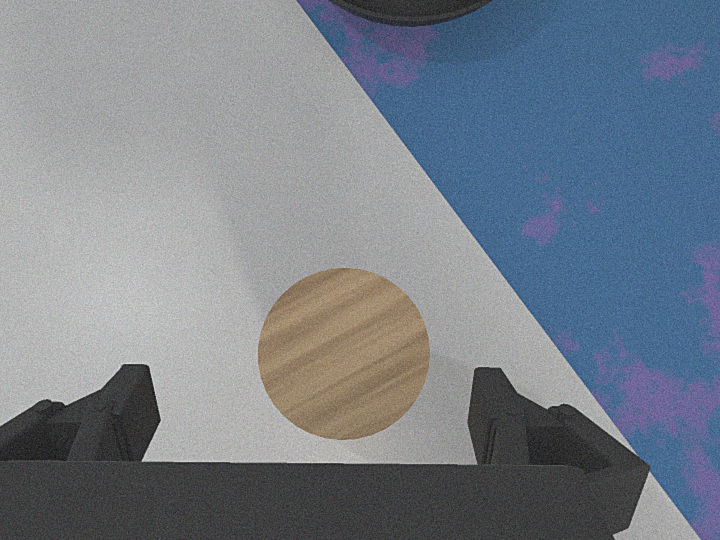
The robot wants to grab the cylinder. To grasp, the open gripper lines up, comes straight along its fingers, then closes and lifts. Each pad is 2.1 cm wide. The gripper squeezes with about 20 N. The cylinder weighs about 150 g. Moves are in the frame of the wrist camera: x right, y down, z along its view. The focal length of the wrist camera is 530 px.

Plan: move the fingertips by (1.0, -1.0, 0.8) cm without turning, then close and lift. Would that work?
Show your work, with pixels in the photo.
Open fingertips: (193, 358) and (493, 361)
Their height above the table: 9.5 cm
Way in: clear.
The fingers overlap it by 1.1 cm from their tips.
Width at the pads: 5.7 cm
Once gripped, the pads press on it about 5° from head-on.
Weight: about 150 g
Center of mass: (346, 367)
The pads can hold that.
Answer: Yes.
